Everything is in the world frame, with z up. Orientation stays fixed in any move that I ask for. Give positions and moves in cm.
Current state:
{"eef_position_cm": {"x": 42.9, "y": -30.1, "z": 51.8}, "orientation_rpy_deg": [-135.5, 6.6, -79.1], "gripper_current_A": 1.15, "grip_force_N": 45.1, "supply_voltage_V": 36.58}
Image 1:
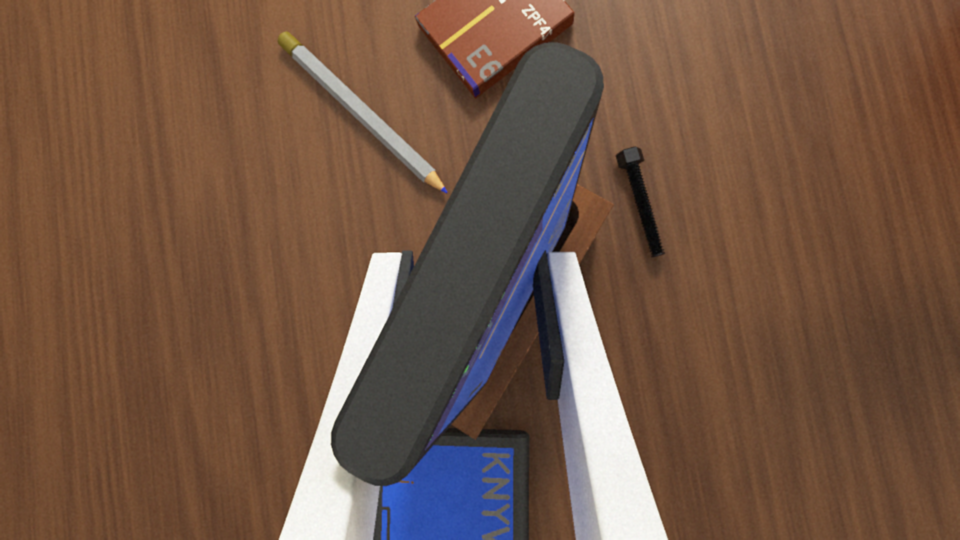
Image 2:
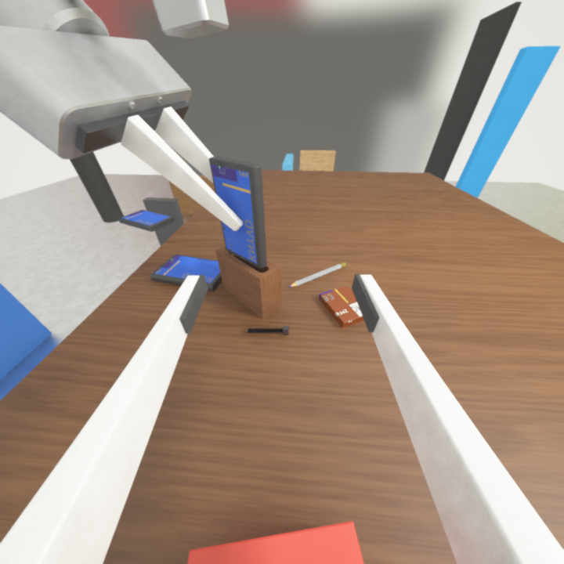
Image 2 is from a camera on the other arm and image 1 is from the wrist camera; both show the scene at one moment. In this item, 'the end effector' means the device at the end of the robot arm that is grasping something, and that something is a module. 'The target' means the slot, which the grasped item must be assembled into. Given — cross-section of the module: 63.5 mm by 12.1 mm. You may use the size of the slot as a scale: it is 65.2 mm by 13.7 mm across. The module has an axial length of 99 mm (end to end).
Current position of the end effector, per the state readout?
{"x": 42.9, "y": -30.1, "z": 51.8}
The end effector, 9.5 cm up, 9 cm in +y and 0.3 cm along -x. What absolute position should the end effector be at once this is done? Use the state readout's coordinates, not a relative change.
{"x": 42.6, "y": -21.1, "z": 61.3}
